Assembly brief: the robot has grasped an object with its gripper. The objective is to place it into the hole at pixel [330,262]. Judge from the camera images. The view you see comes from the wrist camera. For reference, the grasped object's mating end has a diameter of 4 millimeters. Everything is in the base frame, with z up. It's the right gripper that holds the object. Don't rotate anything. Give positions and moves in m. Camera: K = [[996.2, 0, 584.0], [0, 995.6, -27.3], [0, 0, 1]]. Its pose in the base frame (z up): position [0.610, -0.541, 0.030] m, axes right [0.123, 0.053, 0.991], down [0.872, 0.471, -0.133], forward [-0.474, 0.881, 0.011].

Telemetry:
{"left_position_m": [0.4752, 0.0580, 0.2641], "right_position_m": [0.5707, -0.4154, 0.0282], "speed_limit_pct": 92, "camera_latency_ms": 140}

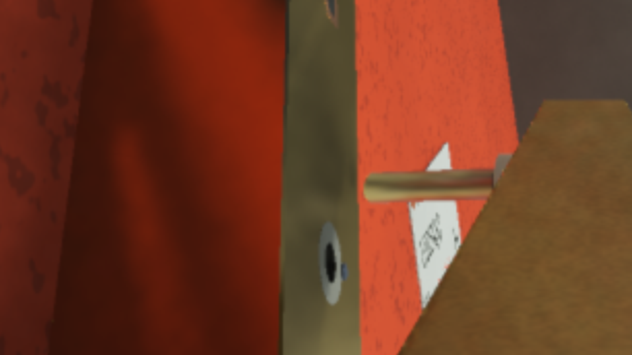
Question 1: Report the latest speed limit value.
92%
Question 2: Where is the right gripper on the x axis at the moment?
0.5707
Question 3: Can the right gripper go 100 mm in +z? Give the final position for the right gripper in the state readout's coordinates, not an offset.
[0.5707, -0.4154, 0.1282]
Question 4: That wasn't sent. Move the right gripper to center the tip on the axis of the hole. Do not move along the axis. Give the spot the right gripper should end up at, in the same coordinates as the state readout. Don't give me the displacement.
[0.5825, -0.4262, 0.0282]
